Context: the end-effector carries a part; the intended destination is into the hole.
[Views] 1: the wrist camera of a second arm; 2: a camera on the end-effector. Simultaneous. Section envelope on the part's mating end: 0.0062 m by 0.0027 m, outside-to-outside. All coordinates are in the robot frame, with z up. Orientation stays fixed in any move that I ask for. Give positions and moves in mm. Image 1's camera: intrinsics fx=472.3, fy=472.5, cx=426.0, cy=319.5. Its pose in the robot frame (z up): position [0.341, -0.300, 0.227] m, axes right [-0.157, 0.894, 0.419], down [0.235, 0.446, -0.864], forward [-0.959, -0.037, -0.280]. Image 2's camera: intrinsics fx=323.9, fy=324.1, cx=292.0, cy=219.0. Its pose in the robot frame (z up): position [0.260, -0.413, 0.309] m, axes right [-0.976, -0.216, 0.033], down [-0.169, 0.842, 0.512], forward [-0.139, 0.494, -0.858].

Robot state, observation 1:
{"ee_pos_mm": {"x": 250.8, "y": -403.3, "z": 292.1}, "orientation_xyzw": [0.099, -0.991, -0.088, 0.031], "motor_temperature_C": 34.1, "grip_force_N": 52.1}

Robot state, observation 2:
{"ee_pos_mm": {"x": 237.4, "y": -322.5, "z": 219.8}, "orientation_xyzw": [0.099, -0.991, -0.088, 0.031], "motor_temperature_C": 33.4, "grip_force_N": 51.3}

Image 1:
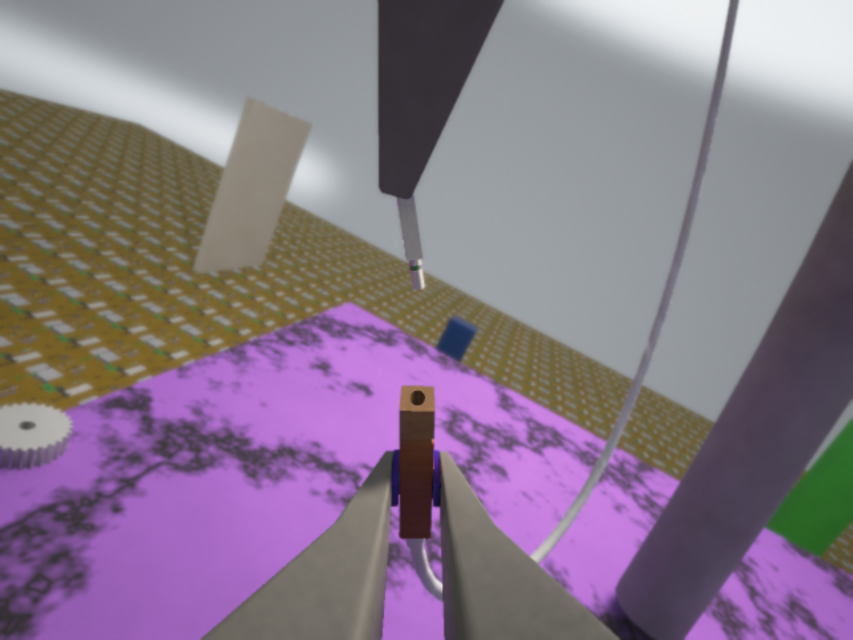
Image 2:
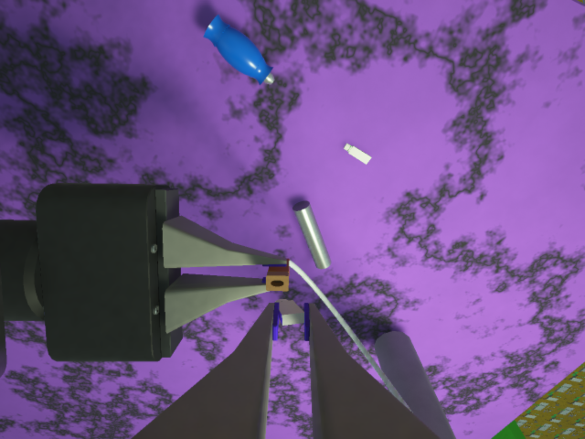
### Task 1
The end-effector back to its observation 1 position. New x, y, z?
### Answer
{"x": 250.8, "y": -403.3, "z": 292.1}
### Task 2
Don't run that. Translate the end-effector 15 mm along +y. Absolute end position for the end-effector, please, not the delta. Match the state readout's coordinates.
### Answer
{"x": 237.4, "y": -307.5, "z": 219.8}
